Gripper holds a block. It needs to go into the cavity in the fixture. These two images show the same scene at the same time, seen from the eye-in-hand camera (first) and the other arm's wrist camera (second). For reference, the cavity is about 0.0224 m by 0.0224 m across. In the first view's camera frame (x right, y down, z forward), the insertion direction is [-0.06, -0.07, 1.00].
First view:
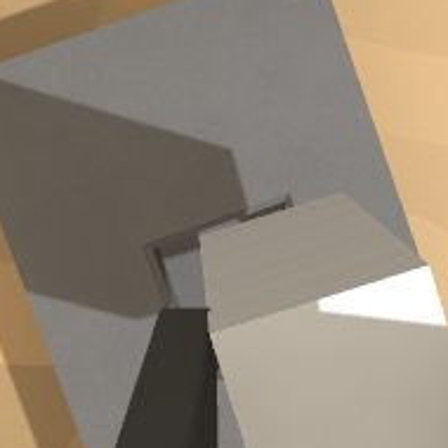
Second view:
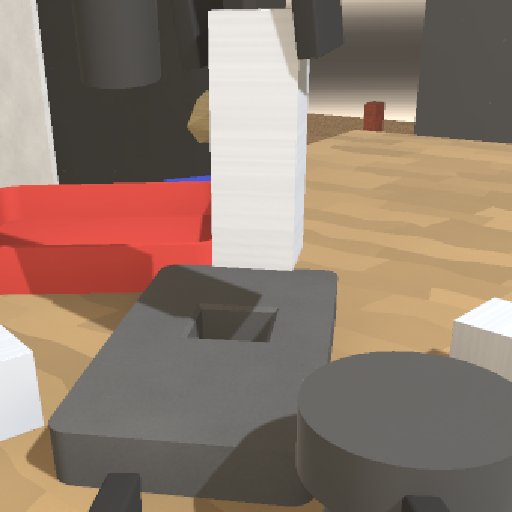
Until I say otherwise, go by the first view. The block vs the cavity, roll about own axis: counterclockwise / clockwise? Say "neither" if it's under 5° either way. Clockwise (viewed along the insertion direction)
neither
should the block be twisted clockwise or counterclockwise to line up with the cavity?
counterclockwise
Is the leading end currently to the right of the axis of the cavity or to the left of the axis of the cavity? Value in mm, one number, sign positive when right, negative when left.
6.5
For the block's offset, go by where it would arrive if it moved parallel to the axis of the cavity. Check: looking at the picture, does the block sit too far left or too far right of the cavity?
Too far right
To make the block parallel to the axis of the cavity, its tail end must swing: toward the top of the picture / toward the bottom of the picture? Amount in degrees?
Down, 1°
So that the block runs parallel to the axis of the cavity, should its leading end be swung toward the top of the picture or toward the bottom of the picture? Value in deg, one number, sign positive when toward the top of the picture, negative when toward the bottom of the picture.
1
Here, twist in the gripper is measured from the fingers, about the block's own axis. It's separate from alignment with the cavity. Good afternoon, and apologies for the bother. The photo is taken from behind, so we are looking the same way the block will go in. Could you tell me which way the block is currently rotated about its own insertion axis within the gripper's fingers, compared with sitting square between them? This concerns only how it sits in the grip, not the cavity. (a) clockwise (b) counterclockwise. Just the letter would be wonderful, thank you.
b
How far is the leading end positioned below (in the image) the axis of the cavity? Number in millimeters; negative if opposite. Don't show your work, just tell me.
-5.0
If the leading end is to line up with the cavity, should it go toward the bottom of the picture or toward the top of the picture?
Down
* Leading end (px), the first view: (292, 284)
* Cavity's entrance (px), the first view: (241, 291)
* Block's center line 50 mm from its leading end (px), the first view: (335, 373)
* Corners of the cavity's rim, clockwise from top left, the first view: (152, 250), (284, 202), (329, 332), (199, 379)
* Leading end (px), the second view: (259, 256)
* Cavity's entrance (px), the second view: (231, 321)
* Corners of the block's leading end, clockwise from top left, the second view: (229, 243), (302, 246), (292, 271), (212, 266)
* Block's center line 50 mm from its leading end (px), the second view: (261, 65)
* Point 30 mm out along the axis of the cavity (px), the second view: (229, 221)
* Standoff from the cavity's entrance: 19.4 mm
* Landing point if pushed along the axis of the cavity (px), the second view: (259, 319)
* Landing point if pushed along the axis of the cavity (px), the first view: (281, 259)
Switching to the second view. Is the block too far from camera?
Yes
